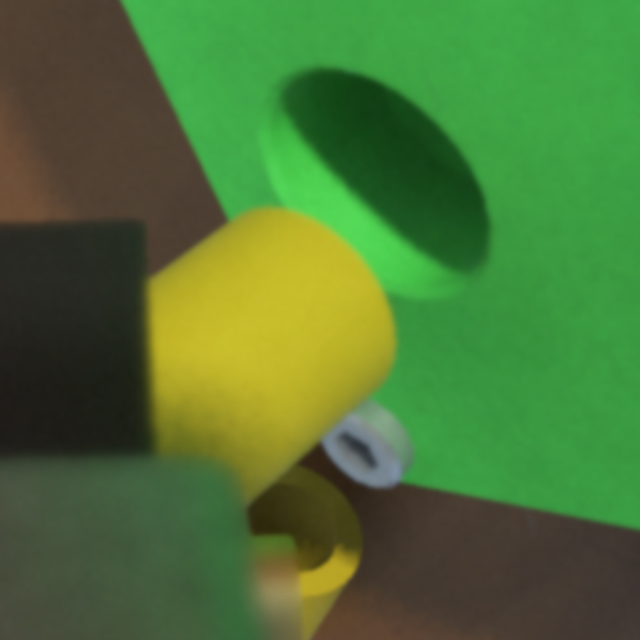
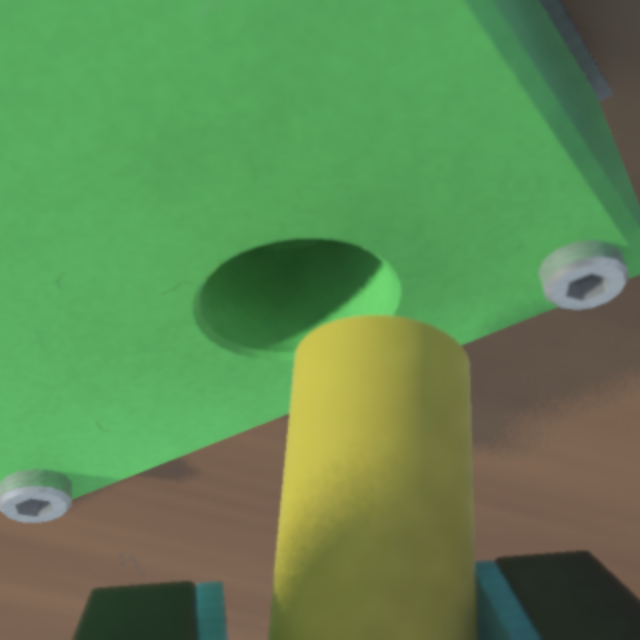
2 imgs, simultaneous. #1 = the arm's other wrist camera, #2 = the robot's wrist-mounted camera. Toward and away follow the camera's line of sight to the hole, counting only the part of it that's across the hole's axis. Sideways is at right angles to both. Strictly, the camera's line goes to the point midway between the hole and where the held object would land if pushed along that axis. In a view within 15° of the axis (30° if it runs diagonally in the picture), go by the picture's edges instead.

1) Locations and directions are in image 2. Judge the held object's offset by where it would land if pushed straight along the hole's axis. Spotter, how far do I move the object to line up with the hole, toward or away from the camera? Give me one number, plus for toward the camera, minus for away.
+1 mm
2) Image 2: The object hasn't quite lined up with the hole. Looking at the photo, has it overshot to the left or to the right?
It has overshot to the right.
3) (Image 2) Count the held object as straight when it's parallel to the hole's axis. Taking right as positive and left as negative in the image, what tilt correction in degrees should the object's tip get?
-10.0°
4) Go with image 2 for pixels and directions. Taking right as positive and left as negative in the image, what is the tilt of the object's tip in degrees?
10.0°
